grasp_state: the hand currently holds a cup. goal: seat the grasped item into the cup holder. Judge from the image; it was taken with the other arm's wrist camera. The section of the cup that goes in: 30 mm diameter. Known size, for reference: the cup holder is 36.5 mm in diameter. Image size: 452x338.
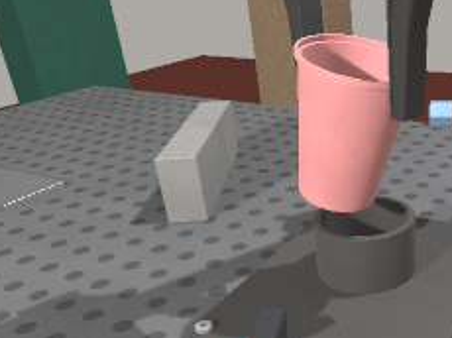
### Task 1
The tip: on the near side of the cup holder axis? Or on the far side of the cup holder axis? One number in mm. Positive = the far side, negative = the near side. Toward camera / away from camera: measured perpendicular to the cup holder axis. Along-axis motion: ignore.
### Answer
-4.6
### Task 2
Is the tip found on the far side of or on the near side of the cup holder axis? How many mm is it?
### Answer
4.6 mm to the near side
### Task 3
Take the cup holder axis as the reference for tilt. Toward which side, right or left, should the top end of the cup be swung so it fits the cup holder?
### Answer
left
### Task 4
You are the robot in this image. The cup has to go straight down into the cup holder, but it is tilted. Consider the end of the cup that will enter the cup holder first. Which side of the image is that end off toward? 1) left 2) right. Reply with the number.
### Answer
1
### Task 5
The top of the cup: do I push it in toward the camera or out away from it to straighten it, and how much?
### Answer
Out away from the camera, 8.6 degrees
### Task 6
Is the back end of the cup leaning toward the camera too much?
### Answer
Yes
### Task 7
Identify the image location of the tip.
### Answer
[337, 190]
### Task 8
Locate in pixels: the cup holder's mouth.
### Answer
[364, 215]
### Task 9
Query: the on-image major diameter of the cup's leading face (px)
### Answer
77
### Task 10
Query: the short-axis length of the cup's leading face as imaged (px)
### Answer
40
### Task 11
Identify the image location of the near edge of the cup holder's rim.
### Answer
[366, 236]
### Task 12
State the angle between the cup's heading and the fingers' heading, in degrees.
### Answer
14.1
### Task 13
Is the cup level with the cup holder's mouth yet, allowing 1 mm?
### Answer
no
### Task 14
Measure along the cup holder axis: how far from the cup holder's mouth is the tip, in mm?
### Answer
13.8 mm
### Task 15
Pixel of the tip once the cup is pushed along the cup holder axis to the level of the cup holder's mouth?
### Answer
[339, 221]
